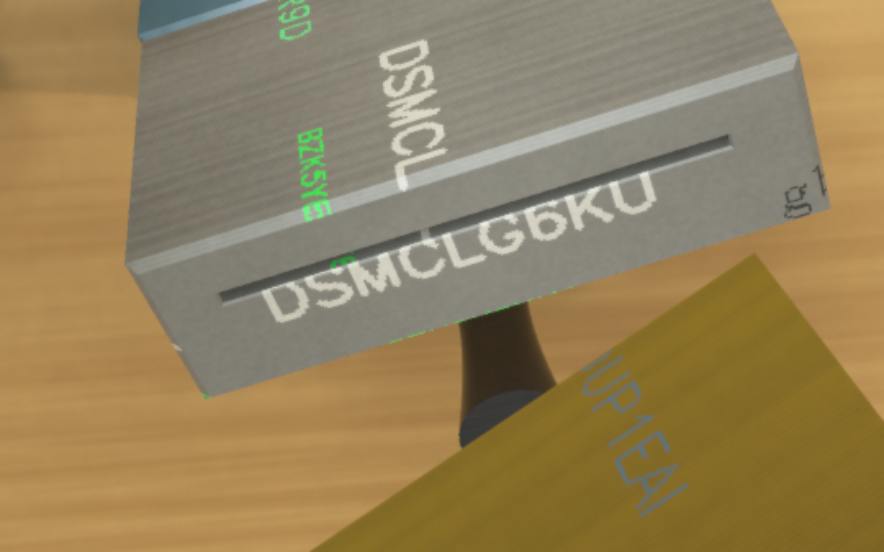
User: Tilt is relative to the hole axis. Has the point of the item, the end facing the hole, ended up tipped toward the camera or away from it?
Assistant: Away from it
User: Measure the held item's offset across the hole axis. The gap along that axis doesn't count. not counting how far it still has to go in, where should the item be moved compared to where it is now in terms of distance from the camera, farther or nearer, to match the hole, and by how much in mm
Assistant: farther, 7 mm
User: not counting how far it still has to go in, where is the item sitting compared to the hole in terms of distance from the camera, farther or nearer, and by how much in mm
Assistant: nearer, 7 mm
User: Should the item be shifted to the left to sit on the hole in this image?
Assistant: No
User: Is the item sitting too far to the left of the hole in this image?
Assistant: Yes
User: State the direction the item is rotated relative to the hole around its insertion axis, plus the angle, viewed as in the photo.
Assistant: counterclockwise, 15°
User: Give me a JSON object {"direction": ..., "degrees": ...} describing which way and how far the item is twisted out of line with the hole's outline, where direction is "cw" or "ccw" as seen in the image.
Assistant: {"direction": "ccw", "degrees": 15}
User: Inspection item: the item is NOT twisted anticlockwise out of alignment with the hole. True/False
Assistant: False
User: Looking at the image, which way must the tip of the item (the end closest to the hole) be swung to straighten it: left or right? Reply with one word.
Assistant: right
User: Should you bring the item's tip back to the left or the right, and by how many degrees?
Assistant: The right, 5°
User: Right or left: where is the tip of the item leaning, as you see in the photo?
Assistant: left
